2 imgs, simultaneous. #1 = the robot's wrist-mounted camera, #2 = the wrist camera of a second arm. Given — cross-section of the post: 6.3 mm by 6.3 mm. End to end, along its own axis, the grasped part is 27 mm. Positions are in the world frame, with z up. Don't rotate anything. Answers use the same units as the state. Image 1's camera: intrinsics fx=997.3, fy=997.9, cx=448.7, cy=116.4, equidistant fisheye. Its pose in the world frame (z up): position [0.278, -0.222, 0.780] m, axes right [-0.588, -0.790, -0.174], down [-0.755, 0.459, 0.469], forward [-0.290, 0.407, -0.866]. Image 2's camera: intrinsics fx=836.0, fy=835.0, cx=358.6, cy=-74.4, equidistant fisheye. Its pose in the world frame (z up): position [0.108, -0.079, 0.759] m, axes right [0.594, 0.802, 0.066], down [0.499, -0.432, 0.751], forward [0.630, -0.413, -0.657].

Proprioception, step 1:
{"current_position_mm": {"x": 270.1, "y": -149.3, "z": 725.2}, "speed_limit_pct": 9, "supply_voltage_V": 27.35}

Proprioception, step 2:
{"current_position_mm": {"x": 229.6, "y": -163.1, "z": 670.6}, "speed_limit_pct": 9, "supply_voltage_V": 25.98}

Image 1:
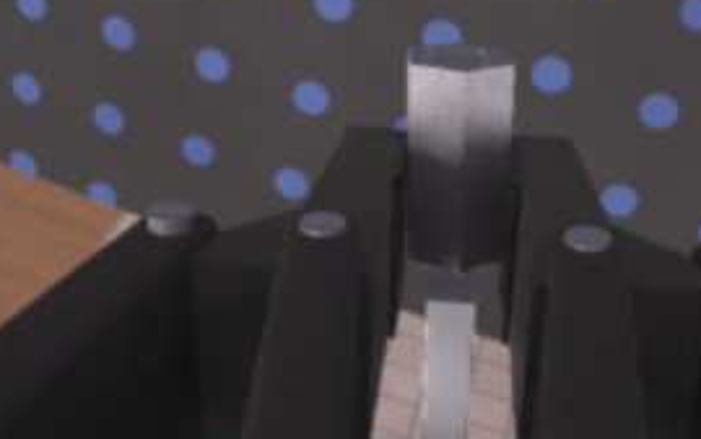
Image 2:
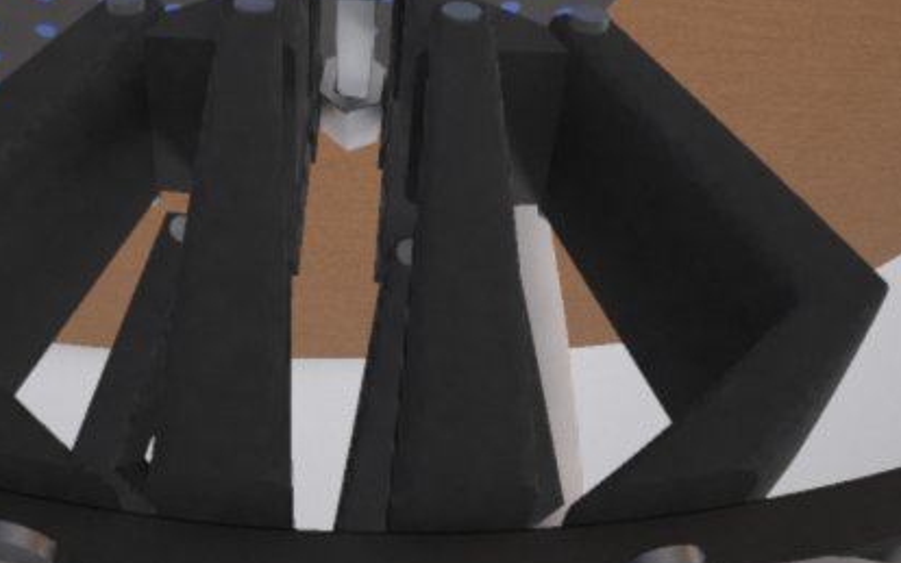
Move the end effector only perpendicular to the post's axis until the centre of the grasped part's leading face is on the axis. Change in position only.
{"x": 0.1, "y": -0.2, "z": 1.2}

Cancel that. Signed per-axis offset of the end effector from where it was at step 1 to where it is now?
{"x": -40.5, "y": -13.8, "z": -54.6}
